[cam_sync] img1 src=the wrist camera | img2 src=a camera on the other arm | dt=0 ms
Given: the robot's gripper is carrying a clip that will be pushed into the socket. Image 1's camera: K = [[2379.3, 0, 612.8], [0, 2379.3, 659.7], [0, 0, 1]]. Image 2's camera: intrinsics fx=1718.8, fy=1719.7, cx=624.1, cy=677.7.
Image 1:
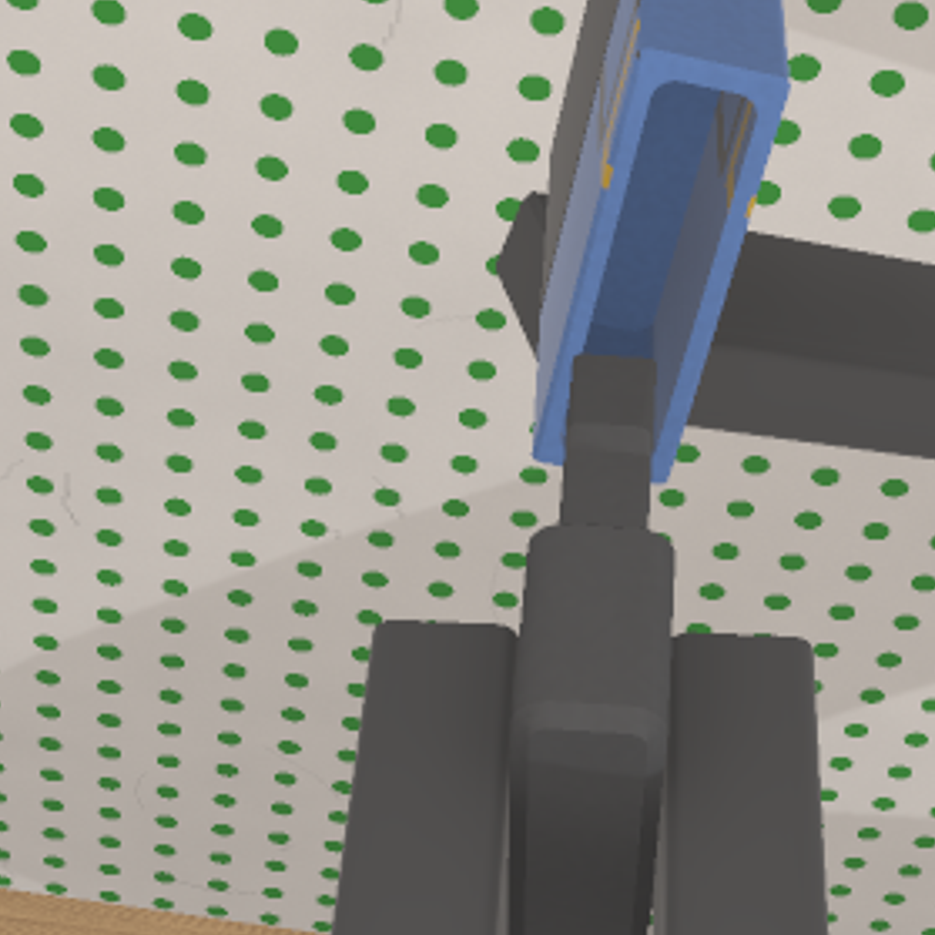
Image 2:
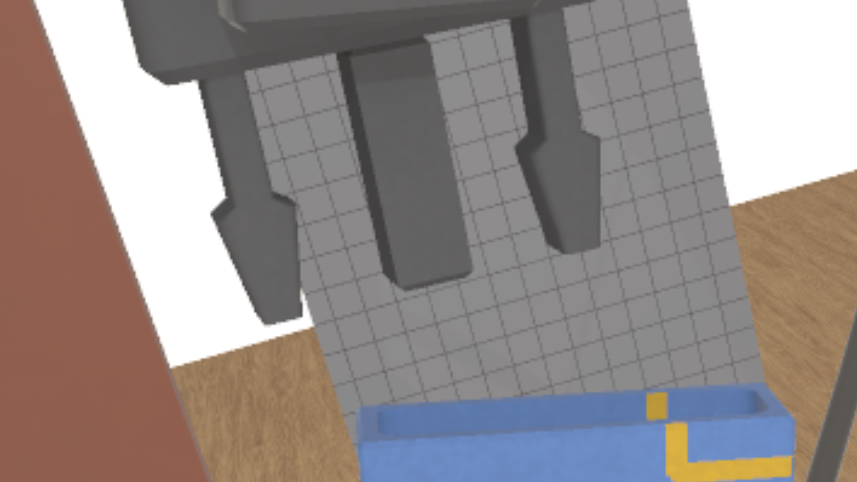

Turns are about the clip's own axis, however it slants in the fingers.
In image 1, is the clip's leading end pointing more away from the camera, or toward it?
away
